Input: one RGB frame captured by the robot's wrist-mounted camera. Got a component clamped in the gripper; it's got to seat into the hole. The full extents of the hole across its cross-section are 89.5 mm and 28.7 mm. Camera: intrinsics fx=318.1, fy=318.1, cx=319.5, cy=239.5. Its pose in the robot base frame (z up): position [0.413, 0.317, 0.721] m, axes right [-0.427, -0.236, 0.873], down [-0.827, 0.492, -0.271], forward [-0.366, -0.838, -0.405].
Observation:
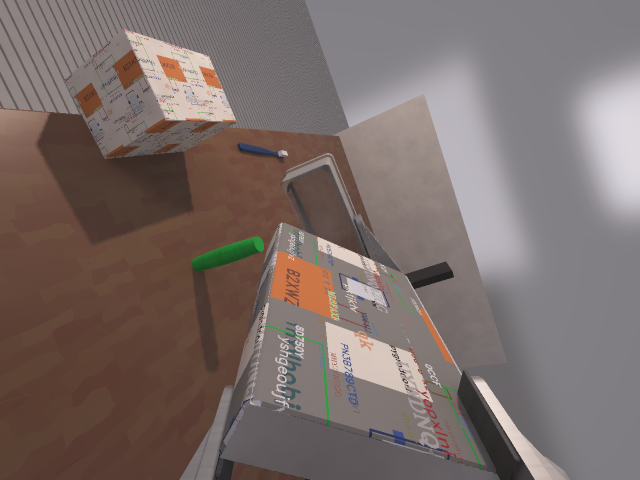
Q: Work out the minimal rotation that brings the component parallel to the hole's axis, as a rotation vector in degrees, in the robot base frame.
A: [-6, 0, -2]
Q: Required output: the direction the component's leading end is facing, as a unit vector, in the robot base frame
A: [0.03, -0.95, -0.30]
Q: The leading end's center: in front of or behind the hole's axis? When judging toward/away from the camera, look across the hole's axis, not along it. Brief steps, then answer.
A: Leading end at x=337, y=264, hole at x=332, y=238
Gap along the axis ≈ 23.5 mm
Pushed straight in, it lands at x=338, y=247
Its miss has a component of 8.2 px away from the viewer
Scale that way ≈ 1.36 px/mm
Offset = 8.2 / 1.36 = 6.0 mm
=> behind
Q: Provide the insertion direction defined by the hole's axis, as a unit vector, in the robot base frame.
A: [0.00, -0.98, -0.19]
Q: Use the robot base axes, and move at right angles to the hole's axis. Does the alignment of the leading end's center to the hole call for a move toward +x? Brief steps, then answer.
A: Move to the right ≈ -4.0 mm, along [-0.45, -0.17, 0.88]
Move away from the viewer ≈ -6.0 mm, along [-0.90, 0.09, -0.44]
x: -4.0 × -0.45 + -6.0 × -0.9 = 7.2 mm
=> yes
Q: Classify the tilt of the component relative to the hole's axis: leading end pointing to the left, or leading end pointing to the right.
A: left
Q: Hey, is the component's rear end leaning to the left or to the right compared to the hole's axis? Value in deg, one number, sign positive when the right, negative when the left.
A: 6
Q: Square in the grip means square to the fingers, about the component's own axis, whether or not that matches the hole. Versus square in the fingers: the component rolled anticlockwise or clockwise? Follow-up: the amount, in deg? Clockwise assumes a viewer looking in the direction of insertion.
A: clockwise, 26°
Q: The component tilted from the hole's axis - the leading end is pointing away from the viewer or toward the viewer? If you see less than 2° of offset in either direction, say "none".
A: none
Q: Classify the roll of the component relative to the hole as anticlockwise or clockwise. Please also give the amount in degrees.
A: anticlockwise, 41°
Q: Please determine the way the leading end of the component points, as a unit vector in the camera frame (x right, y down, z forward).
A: [-0.05, -0.41, 0.91]
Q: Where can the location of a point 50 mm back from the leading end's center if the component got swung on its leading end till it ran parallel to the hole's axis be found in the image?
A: x=336, y=319
